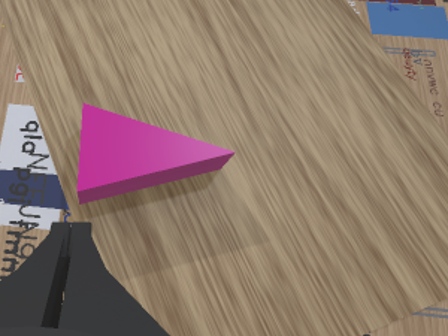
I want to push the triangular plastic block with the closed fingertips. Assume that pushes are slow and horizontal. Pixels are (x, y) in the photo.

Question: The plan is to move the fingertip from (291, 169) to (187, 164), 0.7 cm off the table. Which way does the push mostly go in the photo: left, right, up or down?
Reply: left

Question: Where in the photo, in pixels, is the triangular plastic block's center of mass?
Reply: (129, 156)

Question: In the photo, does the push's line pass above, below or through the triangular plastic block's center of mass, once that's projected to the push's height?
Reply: Through it

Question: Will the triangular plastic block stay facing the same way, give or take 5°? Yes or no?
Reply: Yes
